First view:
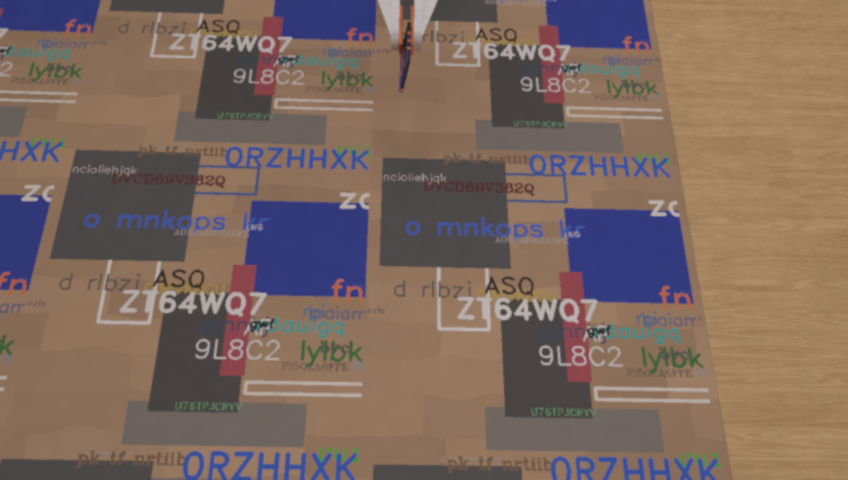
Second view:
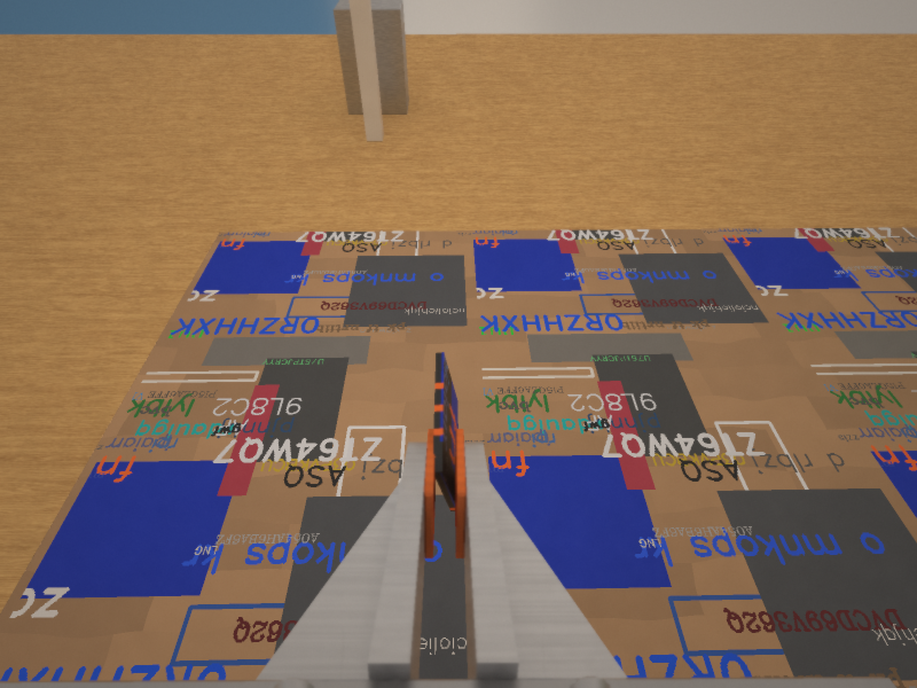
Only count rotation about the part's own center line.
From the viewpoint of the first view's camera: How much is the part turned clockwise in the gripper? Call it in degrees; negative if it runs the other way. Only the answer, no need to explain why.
10
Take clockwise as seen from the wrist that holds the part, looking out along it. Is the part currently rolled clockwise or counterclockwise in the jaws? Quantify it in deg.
10° counterclockwise
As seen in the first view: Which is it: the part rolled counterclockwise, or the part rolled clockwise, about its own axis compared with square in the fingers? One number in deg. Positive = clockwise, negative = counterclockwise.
10
